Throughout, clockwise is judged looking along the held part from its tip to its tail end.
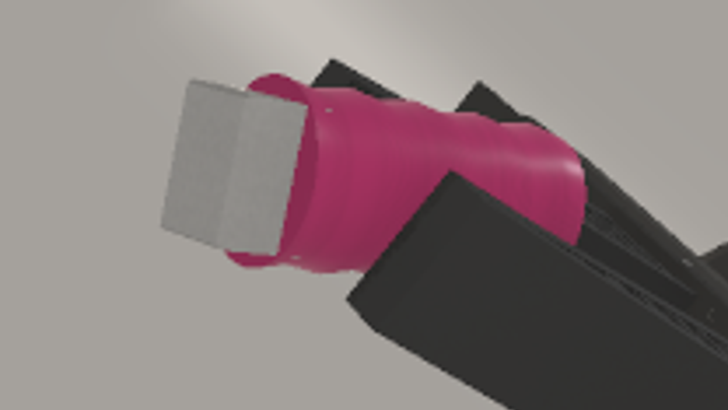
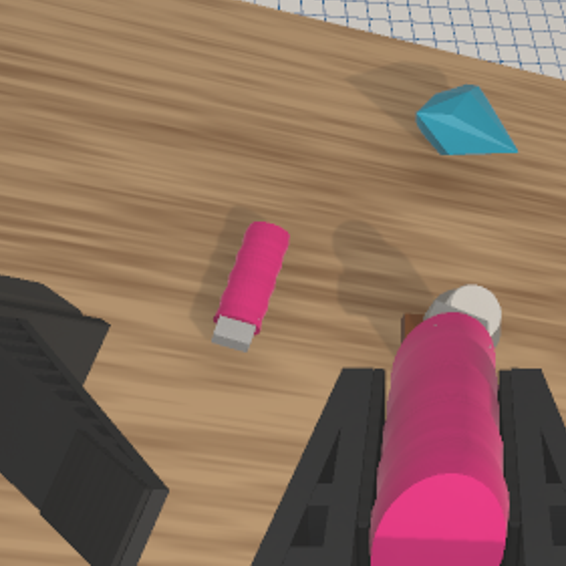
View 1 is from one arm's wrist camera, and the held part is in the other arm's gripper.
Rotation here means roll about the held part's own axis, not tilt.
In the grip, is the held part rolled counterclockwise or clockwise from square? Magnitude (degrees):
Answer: 22° counterclockwise
